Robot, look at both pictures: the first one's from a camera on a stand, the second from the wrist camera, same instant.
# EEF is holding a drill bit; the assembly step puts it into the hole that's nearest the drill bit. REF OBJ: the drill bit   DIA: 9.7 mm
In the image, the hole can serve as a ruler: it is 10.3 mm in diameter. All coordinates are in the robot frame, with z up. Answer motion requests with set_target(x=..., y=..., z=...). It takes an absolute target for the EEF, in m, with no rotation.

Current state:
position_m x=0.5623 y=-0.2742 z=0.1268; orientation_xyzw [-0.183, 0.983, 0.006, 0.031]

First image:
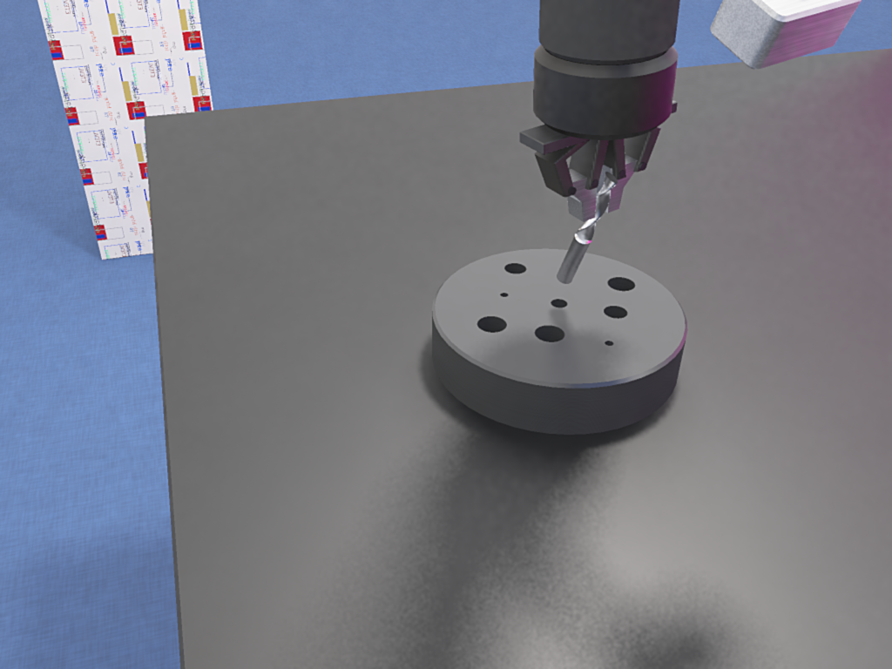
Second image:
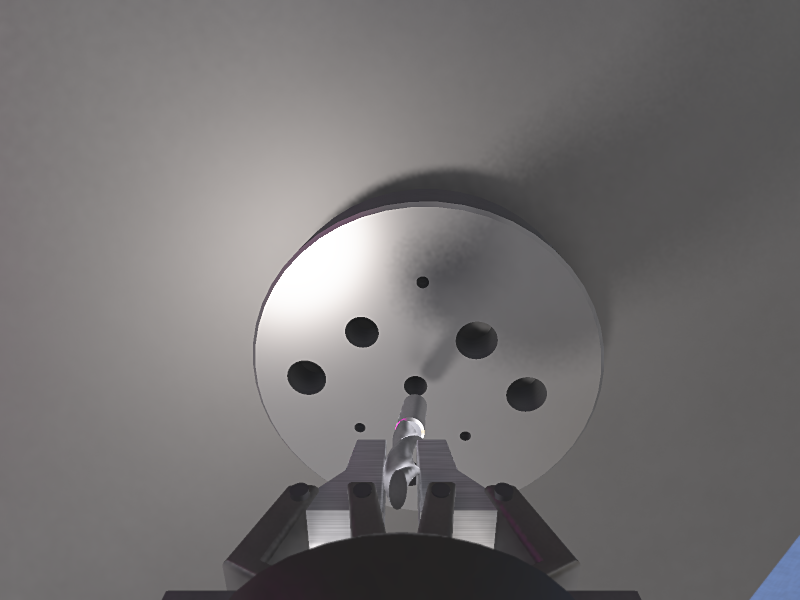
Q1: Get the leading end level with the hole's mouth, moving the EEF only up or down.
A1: set_target(x=0.5623, y=-0.2742, z=0.1082)
